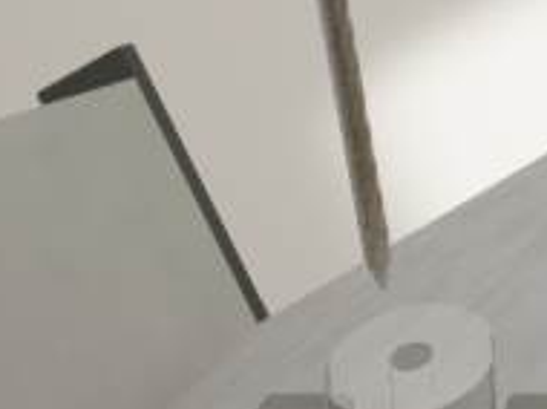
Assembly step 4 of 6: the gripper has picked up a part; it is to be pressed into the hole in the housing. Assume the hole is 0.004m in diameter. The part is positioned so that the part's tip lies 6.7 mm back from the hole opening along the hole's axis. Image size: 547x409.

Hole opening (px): [411, 356]
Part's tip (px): [384, 290]
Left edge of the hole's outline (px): [389, 360]
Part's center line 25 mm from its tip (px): [341, 48]
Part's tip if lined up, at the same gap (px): [409, 289]
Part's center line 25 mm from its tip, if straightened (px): [374, 33]
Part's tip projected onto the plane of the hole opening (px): [386, 356]

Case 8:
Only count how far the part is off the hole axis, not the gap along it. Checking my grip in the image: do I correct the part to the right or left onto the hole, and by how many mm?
Right, 2 mm

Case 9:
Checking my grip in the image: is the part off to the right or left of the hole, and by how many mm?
Left, 2 mm

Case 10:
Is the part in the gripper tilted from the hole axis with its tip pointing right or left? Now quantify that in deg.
Right, 6°

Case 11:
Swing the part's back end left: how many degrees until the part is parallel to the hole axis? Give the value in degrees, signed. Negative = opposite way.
-6

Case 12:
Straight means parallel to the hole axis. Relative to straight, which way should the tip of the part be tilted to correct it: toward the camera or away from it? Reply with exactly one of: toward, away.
toward
